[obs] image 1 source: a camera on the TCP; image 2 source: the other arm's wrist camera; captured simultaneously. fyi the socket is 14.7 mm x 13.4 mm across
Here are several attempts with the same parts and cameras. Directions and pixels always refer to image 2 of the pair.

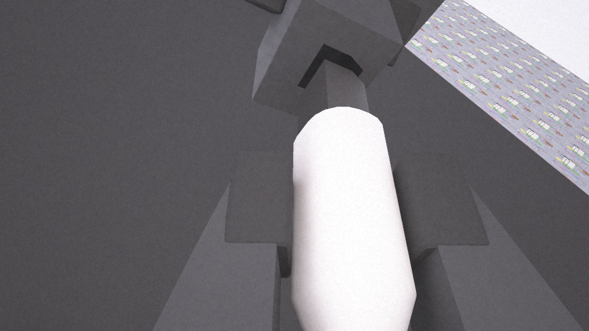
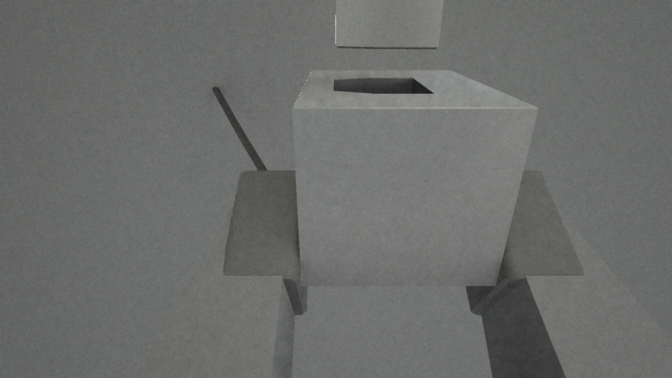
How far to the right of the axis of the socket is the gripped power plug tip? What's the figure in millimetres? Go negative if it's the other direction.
0

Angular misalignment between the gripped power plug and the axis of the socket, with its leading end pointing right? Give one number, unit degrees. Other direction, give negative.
0

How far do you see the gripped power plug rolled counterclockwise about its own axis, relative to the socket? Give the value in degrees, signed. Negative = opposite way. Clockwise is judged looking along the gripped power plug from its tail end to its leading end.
0

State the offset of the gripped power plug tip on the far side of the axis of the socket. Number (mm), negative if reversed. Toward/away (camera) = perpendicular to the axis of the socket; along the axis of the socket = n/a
0

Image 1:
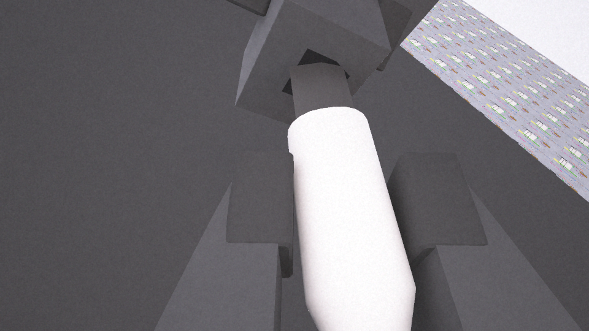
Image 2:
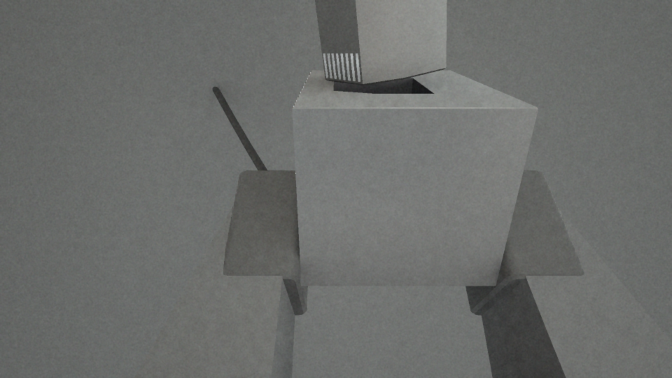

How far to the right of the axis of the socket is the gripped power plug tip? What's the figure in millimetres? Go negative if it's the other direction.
0

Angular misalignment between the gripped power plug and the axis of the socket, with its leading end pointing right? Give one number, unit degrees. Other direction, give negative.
7

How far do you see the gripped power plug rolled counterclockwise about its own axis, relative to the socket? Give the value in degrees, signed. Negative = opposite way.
31

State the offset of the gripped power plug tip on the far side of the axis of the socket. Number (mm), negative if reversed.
0

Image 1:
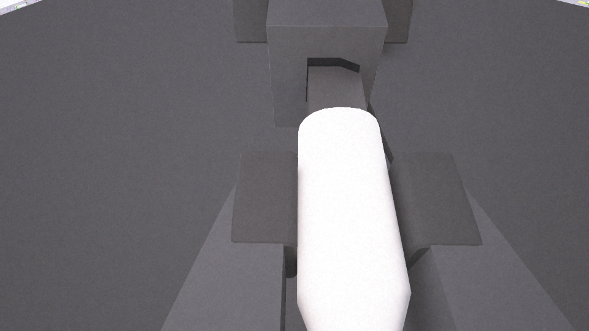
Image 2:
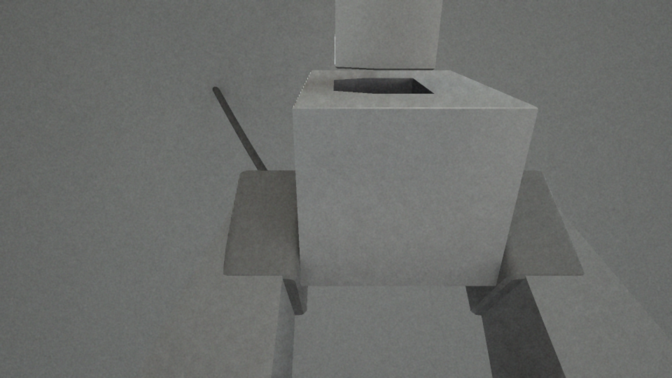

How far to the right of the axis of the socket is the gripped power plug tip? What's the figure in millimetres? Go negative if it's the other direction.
0

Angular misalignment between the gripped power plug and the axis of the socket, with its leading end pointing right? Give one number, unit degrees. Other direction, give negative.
0

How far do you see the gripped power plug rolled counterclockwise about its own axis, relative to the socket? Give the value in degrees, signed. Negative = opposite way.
0

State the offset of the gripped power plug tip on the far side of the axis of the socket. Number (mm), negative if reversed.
0

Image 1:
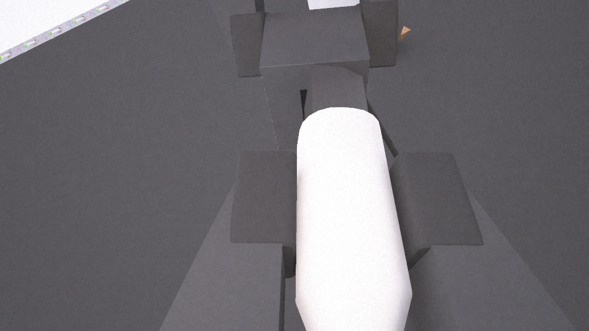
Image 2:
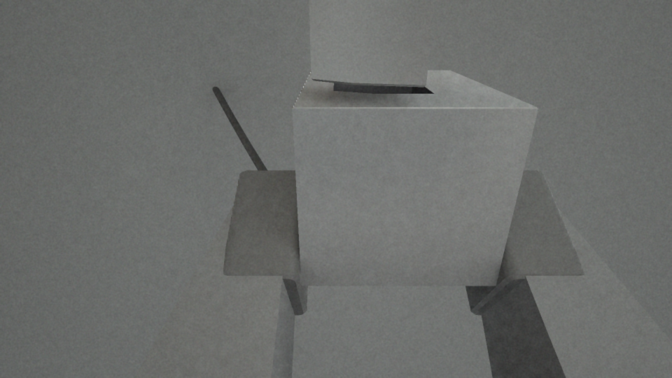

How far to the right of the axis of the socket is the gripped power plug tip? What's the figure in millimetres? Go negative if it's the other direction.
-1

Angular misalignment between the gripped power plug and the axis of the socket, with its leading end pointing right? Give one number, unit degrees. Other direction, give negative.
0

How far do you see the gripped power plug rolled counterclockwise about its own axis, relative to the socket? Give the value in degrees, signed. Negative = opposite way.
-11

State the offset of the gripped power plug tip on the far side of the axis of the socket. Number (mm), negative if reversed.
-9

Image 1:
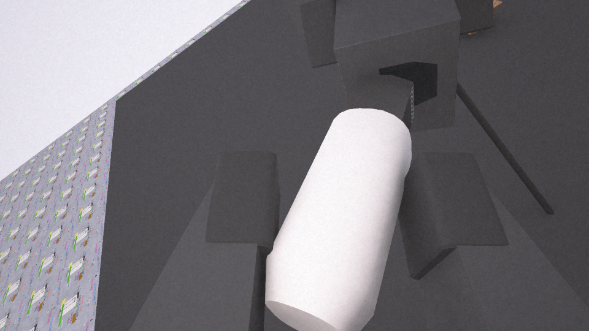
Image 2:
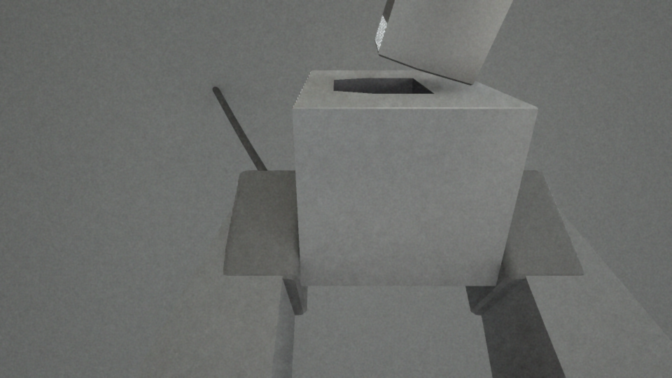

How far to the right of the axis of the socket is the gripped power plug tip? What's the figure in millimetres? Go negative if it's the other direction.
6

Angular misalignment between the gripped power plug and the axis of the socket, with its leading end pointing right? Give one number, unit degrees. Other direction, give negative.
-16

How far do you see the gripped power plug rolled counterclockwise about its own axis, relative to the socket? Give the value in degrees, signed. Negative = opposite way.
-2

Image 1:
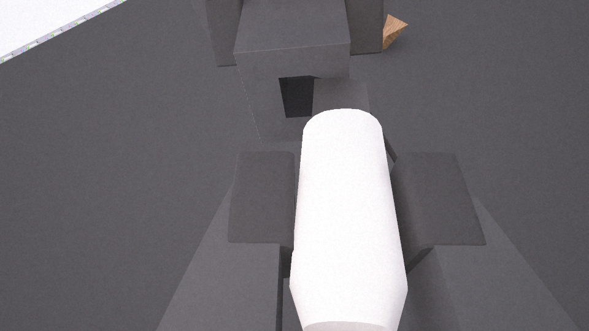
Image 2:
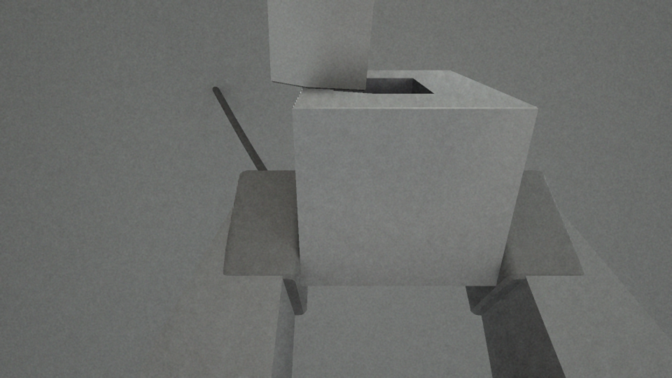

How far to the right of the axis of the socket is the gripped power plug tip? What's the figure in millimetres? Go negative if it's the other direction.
-9

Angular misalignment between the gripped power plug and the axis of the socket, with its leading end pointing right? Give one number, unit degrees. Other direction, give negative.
-3

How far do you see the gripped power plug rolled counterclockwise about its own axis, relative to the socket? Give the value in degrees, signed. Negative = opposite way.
1

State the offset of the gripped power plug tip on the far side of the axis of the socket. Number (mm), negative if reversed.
0
